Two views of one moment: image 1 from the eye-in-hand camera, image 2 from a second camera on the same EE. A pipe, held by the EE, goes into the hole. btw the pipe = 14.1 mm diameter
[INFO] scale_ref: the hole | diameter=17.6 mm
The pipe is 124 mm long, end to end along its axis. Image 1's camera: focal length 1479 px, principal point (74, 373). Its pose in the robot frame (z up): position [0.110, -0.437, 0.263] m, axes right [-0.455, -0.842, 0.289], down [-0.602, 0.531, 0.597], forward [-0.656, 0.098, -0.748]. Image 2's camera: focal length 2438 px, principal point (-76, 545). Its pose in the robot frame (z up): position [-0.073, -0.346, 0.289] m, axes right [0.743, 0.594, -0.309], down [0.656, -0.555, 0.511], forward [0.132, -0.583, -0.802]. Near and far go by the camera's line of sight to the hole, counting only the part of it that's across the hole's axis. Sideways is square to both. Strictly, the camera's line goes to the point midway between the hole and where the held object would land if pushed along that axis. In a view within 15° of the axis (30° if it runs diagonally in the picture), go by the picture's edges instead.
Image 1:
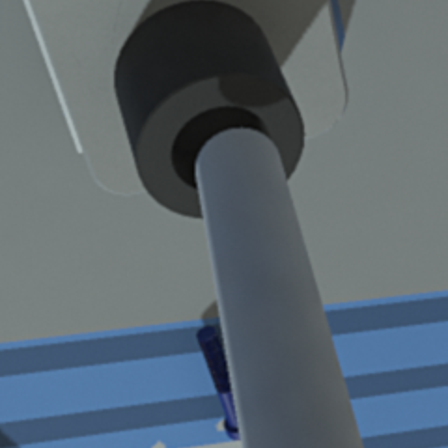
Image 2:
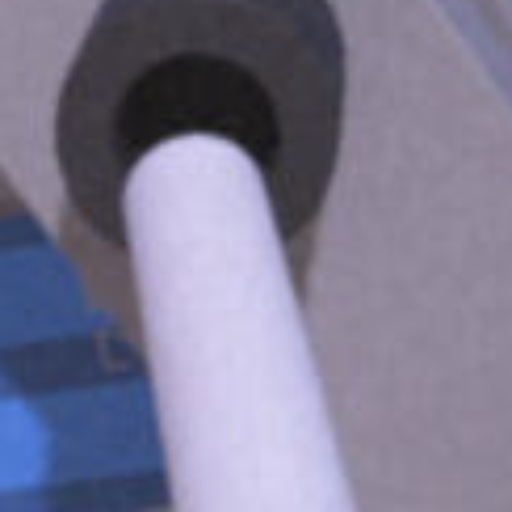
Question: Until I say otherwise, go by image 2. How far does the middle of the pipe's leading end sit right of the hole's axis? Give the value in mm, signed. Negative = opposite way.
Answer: 2
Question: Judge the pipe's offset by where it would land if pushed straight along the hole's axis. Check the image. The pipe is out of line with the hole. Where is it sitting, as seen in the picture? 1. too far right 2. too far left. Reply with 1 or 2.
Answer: 1
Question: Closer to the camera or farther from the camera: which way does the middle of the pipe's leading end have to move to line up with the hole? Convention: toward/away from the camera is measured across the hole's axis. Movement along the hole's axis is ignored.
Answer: Closer
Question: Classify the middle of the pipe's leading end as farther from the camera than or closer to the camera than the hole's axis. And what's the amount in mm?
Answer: Farther, 3 mm
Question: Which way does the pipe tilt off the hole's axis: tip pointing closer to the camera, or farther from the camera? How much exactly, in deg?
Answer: Closer, 4 deg
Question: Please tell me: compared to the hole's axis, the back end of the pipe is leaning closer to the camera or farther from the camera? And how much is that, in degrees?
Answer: Farther, 4 deg
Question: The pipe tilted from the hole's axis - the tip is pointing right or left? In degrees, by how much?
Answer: Left, 11 deg
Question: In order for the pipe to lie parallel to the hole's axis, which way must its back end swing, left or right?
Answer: Left
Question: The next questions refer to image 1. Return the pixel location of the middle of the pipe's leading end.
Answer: (238, 167)
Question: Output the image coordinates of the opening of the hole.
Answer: (220, 149)
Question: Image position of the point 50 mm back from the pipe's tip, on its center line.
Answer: (272, 317)
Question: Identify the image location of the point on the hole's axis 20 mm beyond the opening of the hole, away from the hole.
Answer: (245, 216)
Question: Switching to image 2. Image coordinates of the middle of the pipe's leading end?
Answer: (193, 202)
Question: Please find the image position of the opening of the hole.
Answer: (195, 136)
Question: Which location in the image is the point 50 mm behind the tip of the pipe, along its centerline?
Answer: (249, 450)
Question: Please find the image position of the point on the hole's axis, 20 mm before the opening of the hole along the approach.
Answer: (179, 195)
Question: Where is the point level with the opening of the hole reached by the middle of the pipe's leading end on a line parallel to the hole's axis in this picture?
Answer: (202, 169)
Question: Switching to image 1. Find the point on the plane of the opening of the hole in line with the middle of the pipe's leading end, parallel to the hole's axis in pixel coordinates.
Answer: (224, 132)
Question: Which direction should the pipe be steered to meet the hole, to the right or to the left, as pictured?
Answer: It should be steered to the left.
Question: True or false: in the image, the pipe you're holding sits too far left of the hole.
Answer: False
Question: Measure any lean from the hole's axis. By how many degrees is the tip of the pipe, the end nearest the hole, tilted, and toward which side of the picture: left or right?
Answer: 3° to the right
